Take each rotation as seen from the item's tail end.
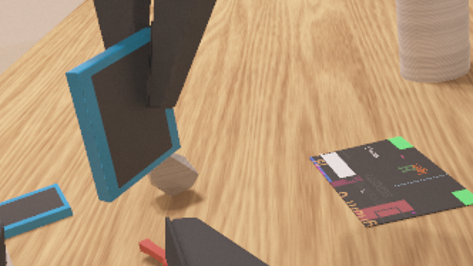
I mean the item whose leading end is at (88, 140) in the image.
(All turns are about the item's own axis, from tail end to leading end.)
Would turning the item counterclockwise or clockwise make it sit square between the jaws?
clockwise
